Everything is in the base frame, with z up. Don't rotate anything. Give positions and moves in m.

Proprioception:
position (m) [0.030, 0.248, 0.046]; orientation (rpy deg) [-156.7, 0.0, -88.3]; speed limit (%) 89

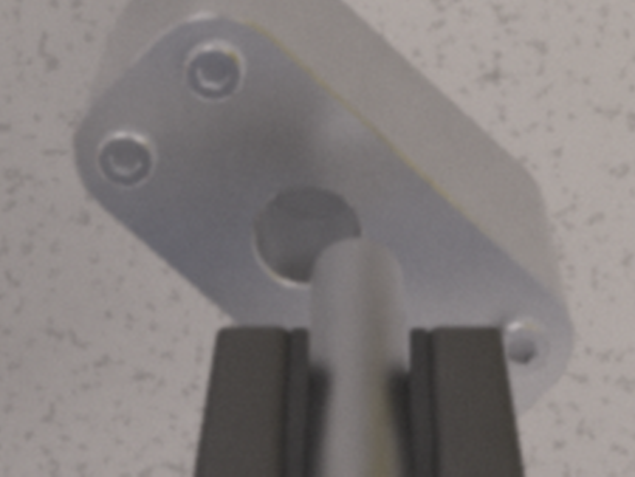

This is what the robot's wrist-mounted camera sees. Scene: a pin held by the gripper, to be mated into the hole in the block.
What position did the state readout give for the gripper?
[0.030, 0.248, 0.046]
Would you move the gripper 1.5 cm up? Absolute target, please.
[0.030, 0.248, 0.061]
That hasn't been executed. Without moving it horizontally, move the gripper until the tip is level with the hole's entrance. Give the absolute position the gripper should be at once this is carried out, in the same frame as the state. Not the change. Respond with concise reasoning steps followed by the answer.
Now at [0.030, 0.248, 0.046]
Move by [0.000, 0.000, -0.009]
x: 0.030 + 0.000 = 0.030
y: 0.248 + 0.000 = 0.248
z: 0.046 - 0.009 = 0.037
Final answer: [0.030, 0.248, 0.037]
